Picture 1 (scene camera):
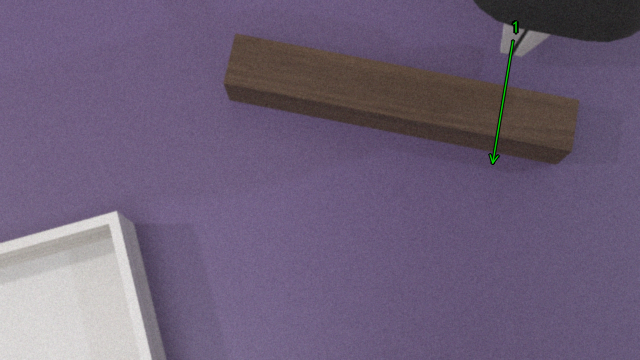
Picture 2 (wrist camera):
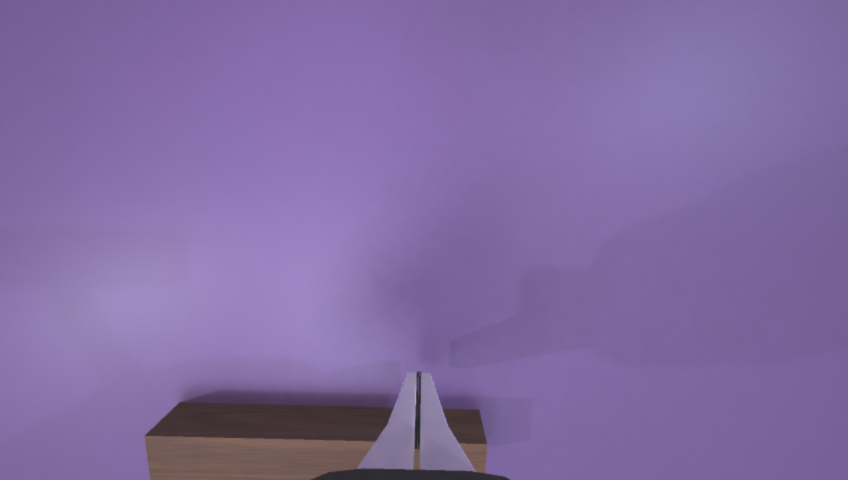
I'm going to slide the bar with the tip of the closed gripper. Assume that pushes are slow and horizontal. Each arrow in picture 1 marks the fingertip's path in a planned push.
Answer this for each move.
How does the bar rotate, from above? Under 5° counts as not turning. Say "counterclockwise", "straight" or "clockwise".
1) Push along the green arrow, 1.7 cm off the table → clockwise
